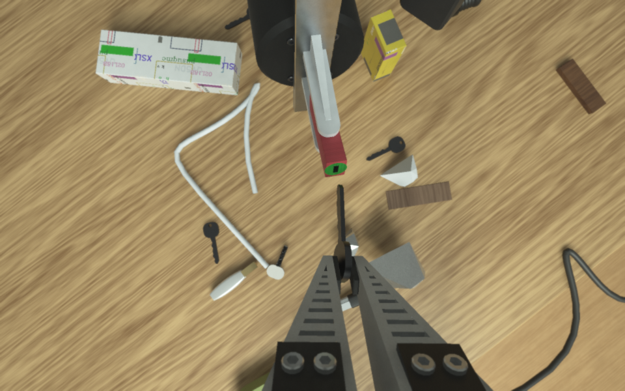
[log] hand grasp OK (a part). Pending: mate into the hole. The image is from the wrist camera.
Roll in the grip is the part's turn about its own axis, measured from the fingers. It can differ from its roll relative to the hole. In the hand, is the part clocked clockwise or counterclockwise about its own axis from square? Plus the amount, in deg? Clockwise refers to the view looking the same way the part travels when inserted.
Can't tell exactly from this view: probably between 38.0 degrees clockwise and 2.0 degrees counterclockwise. A closer look or another angle would help.
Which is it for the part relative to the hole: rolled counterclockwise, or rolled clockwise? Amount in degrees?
Can't tell exactly from this view: probably between 31.0 degrees clockwise and 9.0 degrees counterclockwise. A closer look or another angle would help.
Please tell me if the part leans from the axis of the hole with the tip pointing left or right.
right
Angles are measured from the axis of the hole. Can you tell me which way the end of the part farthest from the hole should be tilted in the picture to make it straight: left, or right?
Right
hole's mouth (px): x=335, y=169
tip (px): x=339, y=185
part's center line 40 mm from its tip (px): x=342, y=261
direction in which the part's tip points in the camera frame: [0.01, -0.90, 0.43]
